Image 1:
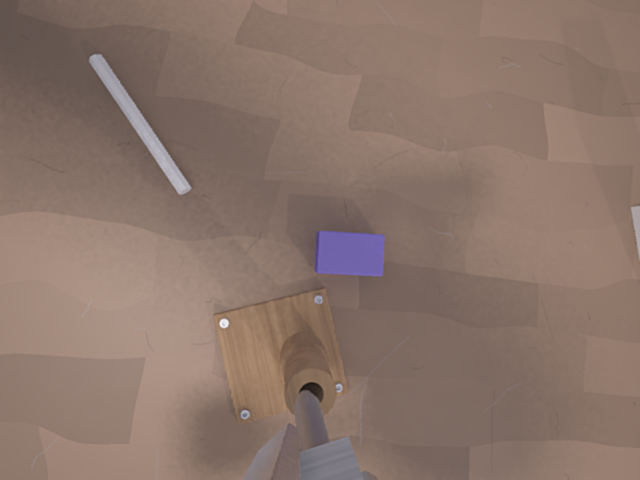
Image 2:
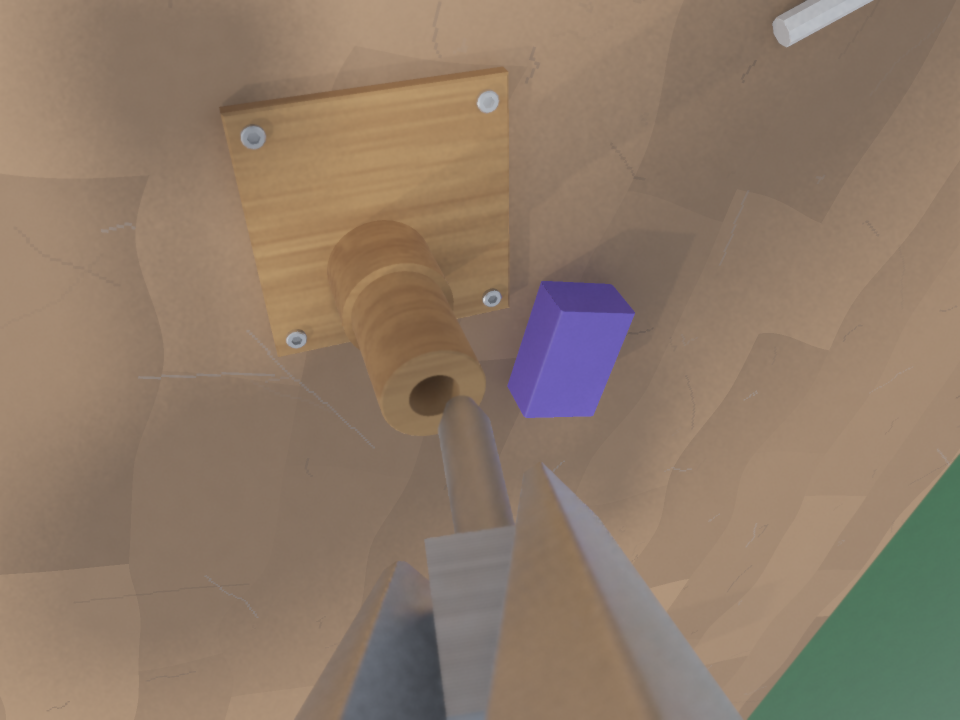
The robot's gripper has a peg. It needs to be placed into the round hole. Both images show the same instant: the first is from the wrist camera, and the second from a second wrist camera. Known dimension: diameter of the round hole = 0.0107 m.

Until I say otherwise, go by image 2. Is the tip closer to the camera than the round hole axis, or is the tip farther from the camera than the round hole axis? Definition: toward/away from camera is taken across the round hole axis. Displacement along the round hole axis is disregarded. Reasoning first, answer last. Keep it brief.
Image 2: tip at [460, 406], round hole at [434, 396]
Image 1: tip at [304, 396], round hole at [311, 394]
Let g be the gap along the axis, d the offset away from image 2's camera, and s the offset to the right in image 2
s ≈ 3.8 mm
In image 2 it looks 3.8 mm out along the axis: 0.68 g + 0.73 d - 0.01 s = 3.8
In image 1 it looks -2.6 mm across the axis (right is positive): 0.96 d - 0.27 s = -2.6
Solving: g = 7.4 mm, d = -1.6 mm
Final answer: closer

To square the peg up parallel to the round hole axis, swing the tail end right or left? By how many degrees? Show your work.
Tip at [460, 406]
30 mm back along its center line: [484, 529]
If it were straight, that would be at [513, 521]
The difference has a component of 28.6 px left
At about 6.04 px/mm, that's 28.6 / 6.04 = 4.7 mm
Its tail end leans asin(4.7 / 30) = 9° that way, so its tip points right
Final answer: right, 9°

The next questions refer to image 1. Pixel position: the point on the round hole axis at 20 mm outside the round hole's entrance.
[316, 419]

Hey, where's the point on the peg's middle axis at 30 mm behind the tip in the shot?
[316, 455]

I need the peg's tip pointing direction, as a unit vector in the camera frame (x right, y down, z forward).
[-0.17, -0.14, 0.98]

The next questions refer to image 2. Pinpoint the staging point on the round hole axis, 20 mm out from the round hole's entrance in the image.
[463, 464]

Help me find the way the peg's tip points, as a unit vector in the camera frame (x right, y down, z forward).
[-0.15, -0.63, 0.76]

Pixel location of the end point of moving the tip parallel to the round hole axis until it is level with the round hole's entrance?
[449, 382]

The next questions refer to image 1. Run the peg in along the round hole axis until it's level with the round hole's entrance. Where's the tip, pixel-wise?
[303, 388]
